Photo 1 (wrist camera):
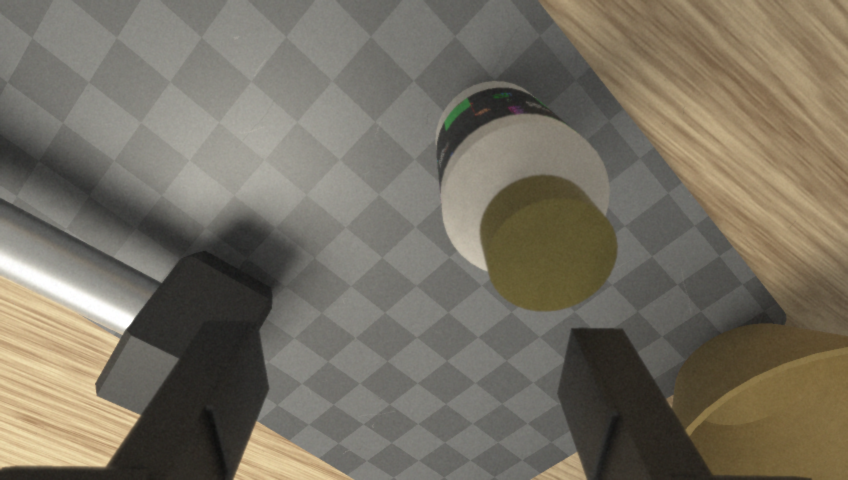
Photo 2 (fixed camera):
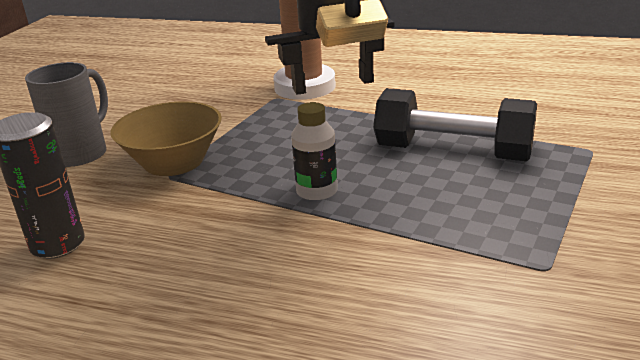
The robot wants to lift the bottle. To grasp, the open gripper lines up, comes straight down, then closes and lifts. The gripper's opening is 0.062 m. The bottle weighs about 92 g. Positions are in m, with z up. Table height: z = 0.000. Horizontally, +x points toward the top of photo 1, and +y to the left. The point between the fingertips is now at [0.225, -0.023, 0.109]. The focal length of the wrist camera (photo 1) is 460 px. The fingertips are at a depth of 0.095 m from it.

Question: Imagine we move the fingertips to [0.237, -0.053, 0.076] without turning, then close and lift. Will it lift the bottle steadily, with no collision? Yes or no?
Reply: Yes

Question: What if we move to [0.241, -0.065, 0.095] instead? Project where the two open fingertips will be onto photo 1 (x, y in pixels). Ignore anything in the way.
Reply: [467, 256] and [746, 262]

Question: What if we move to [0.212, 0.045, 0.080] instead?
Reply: [59, 321] and [285, 325]

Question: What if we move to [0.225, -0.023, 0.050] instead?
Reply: [320, 230] and [513, 234]

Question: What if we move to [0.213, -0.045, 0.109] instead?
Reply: [376, 398] and [658, 402]
